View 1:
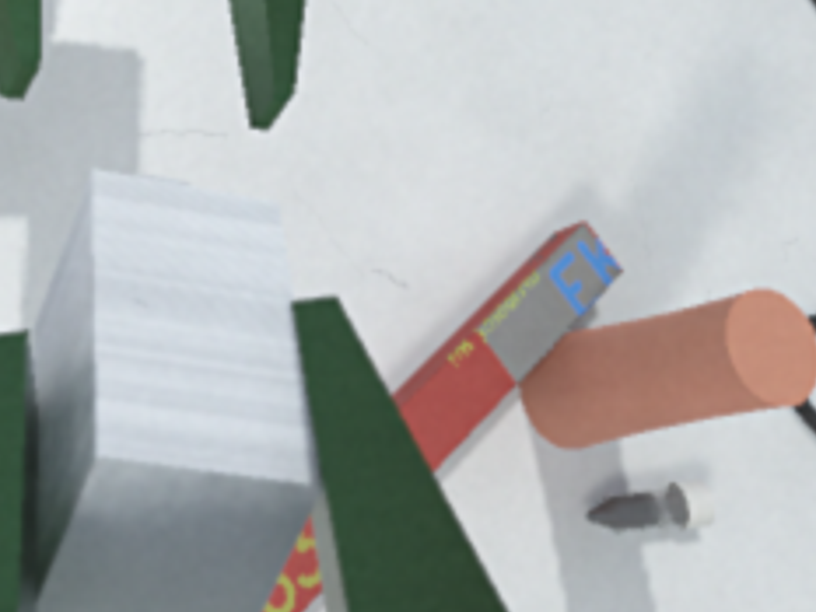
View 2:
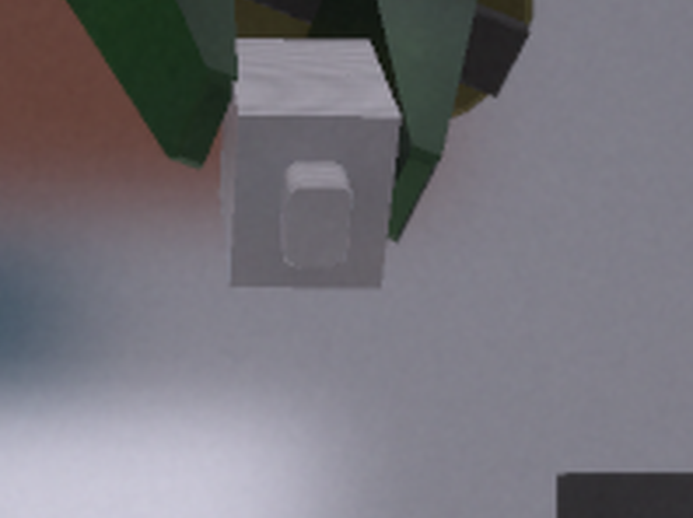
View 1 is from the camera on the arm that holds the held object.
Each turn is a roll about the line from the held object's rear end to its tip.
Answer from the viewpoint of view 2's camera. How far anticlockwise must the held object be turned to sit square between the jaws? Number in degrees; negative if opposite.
-20
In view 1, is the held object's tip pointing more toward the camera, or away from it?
away
